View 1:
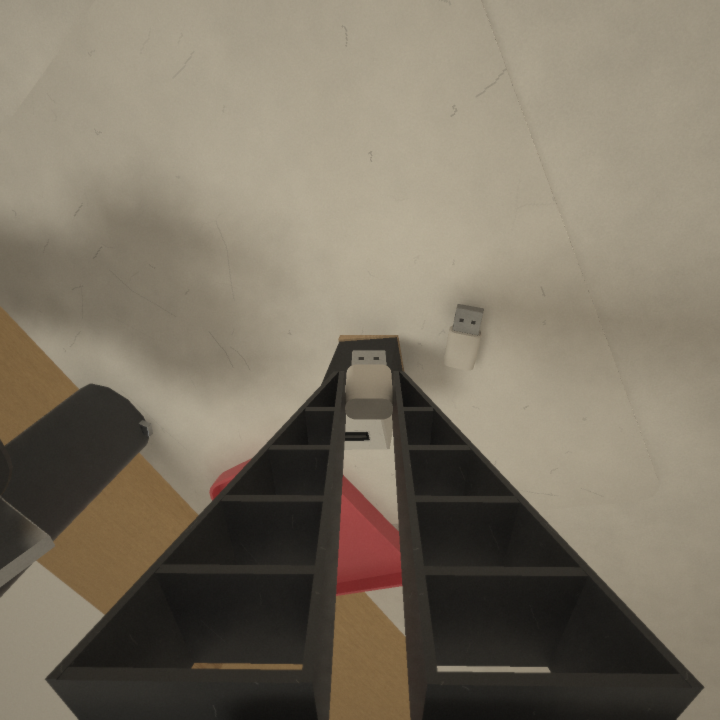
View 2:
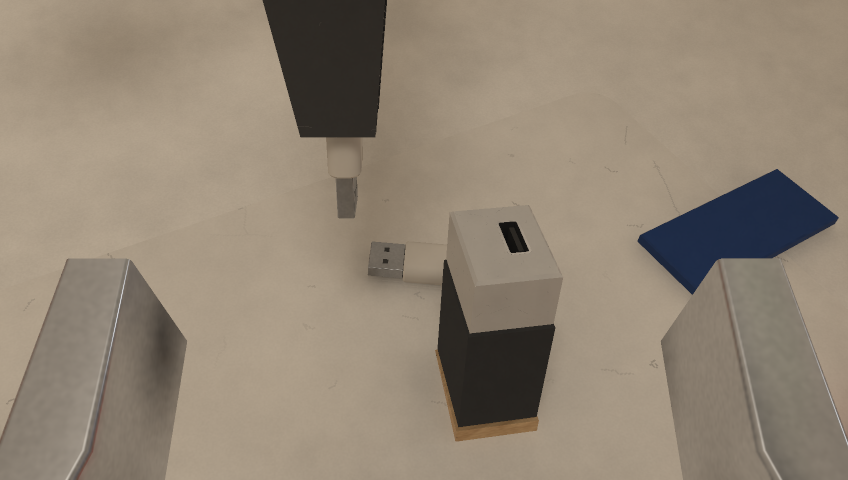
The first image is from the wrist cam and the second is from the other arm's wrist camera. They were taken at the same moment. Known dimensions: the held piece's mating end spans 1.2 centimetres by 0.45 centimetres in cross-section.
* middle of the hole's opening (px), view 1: [354, 436]
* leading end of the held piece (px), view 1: [368, 355]
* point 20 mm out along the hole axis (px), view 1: [345, 471]
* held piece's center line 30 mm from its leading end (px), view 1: [369, 406]
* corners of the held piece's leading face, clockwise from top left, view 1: [352, 350], [385, 350], [385, 360], [352, 360]
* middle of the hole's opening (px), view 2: [513, 236]
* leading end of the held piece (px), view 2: [348, 207]
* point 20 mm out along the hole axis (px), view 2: [522, 174]
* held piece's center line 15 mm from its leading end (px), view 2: [345, 155]
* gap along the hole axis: 3 mm
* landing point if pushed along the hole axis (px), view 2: [348, 216]
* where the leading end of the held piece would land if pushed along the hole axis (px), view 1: [370, 351]

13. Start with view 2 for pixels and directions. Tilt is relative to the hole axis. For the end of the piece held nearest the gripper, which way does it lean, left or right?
left

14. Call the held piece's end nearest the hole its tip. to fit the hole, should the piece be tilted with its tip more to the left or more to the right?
left

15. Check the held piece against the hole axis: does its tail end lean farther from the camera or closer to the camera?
farther

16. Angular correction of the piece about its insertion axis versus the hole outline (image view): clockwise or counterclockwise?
counterclockwise

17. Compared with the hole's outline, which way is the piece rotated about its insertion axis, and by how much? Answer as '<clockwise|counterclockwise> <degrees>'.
clockwise 10.2

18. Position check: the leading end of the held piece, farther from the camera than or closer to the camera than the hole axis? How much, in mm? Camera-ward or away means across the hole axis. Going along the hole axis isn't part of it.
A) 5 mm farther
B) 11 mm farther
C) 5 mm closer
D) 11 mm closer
A

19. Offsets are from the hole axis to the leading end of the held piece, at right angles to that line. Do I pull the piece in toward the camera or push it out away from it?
Pull it in toward the camera, 5 mm.

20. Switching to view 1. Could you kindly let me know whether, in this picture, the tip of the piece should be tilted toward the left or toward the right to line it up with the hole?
The tip should be tilted toward the right.

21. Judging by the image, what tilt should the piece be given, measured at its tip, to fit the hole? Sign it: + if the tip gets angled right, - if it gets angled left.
8.7°

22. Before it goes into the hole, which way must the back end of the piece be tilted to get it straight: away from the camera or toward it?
The back end must be tilted 3.8° away from the camera.
